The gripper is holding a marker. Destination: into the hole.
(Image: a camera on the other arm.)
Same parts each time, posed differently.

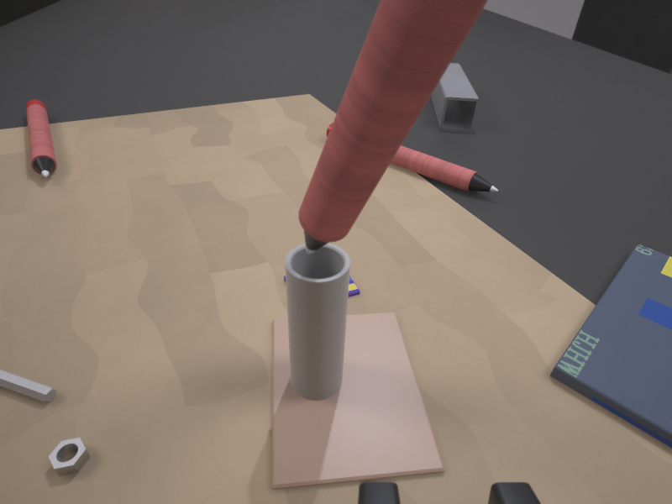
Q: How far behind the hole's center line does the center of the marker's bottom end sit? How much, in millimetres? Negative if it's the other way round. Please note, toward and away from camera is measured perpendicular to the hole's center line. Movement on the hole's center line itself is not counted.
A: -1.6
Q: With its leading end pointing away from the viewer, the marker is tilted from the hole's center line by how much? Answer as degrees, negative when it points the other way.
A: 23

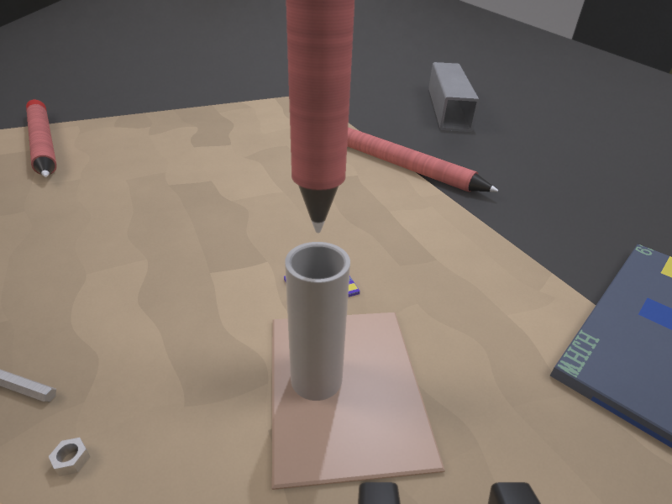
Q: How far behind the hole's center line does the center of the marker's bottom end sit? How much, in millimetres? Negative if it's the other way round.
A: 0.0
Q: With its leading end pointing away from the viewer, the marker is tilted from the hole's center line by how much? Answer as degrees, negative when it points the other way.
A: 0

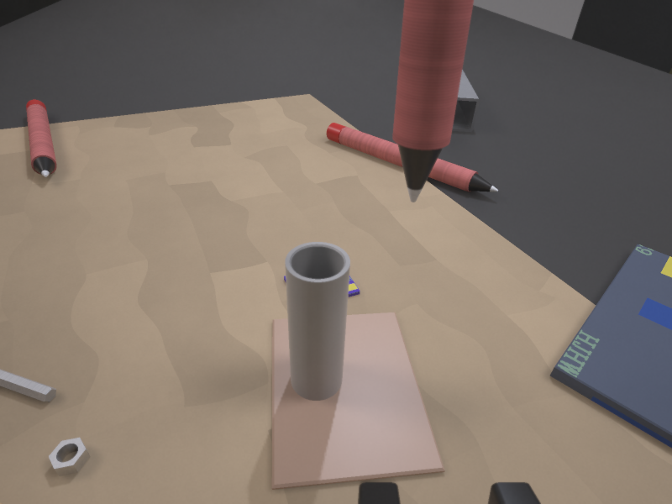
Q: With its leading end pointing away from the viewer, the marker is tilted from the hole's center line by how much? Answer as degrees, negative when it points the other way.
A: -1

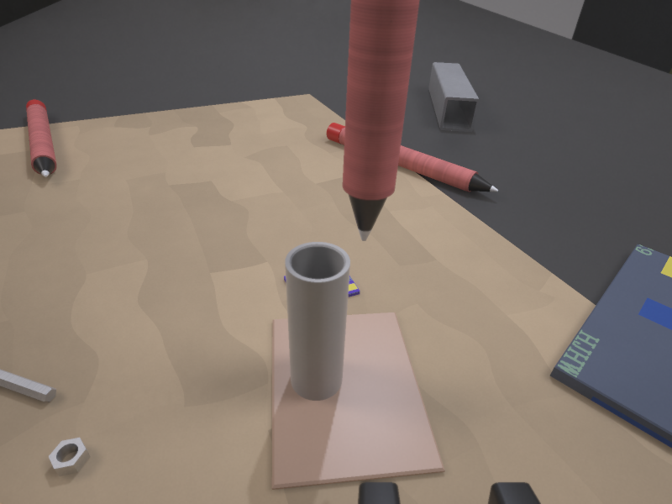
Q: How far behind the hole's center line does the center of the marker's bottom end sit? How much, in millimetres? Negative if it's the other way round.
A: 1.3
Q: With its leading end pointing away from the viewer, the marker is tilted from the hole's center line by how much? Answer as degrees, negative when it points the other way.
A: 0

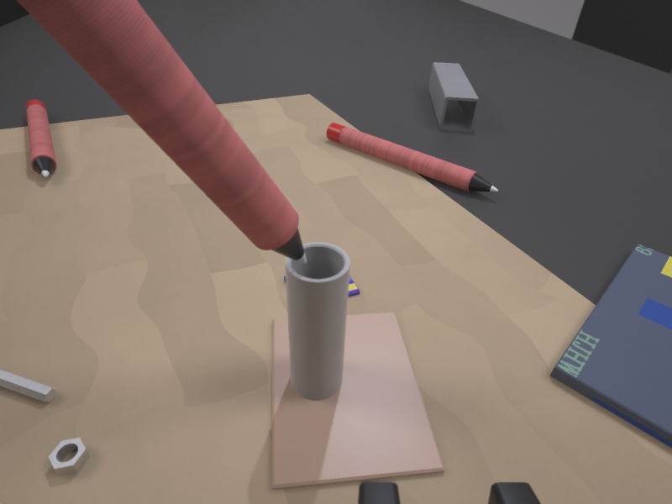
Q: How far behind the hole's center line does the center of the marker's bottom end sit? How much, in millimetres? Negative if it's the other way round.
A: -2.4
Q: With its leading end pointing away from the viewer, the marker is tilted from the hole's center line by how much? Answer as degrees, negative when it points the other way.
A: 17

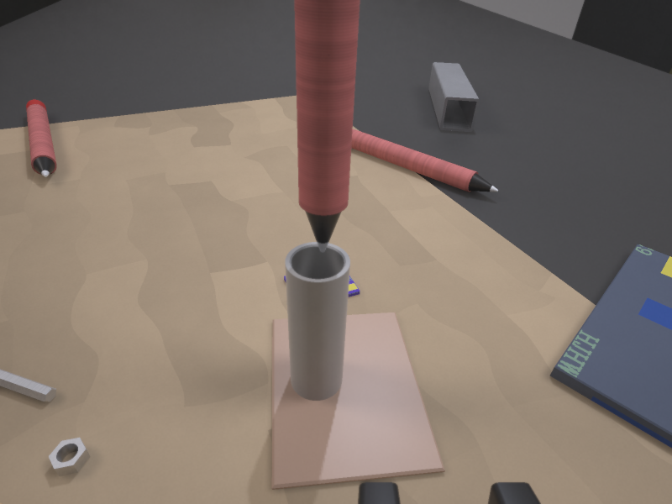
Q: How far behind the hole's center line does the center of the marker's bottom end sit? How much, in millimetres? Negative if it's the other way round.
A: 4.9
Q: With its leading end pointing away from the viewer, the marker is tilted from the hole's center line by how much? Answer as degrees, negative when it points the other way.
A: 0

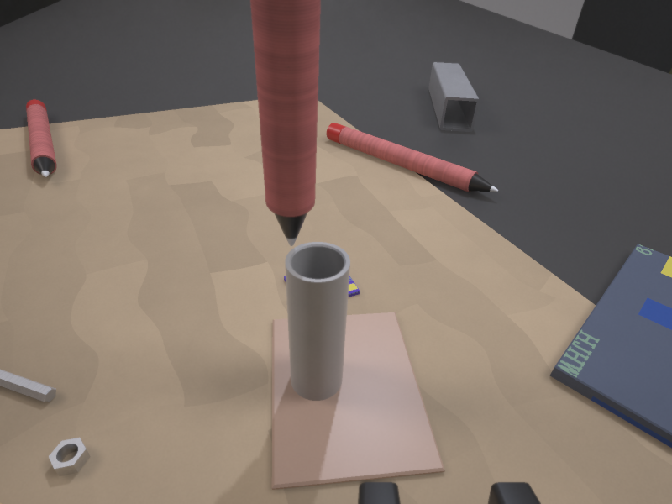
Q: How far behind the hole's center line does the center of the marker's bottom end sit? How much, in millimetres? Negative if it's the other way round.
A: 8.5
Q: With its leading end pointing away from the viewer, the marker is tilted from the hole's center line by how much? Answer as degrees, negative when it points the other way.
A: 8

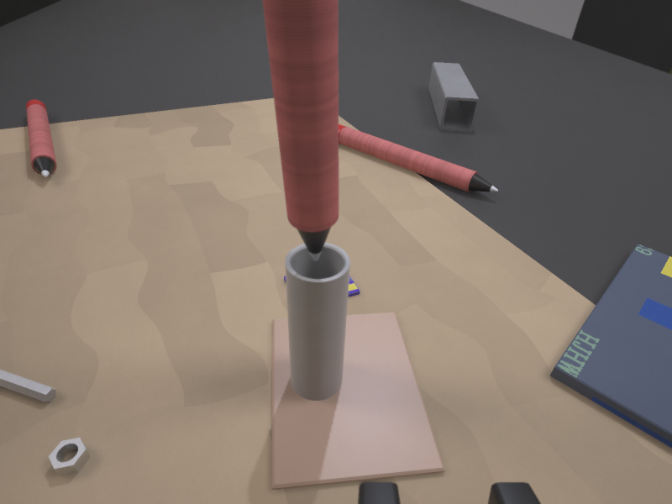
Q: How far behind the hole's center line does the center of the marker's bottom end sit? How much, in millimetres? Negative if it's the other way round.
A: 0.4
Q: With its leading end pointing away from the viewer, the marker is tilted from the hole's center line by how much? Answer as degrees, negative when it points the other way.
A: 8
